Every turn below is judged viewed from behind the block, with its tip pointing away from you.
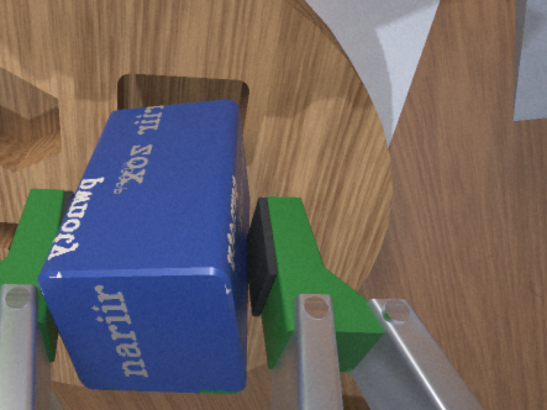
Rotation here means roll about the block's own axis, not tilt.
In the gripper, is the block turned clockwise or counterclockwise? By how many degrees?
Counterclockwise, 13.0°

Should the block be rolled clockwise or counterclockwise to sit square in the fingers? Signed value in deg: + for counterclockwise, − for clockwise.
-13.0
